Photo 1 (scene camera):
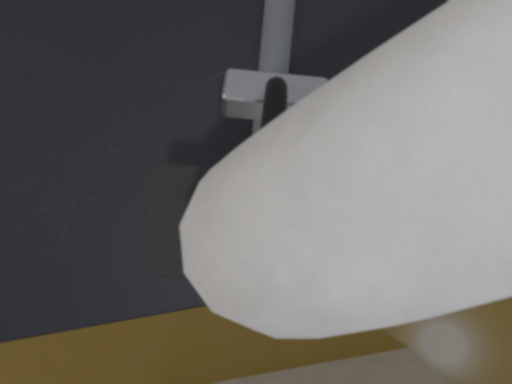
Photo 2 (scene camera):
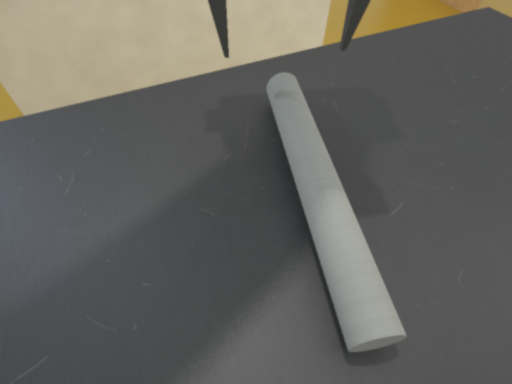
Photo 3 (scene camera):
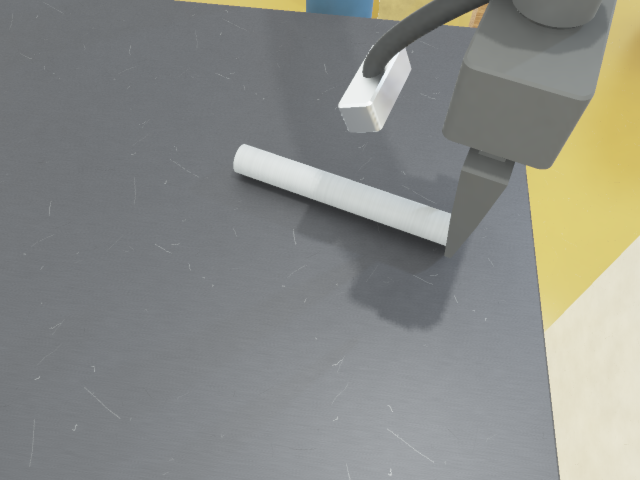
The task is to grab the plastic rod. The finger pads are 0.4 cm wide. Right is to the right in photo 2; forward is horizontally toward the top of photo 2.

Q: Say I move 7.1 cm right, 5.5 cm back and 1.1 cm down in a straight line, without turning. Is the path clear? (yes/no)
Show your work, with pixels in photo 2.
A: Path of the gripper's tip: [285, 53] to [391, 111]
Height above the table: 4.4 cm to 3.3 cm
Nothing is in the way.
Answer: yes
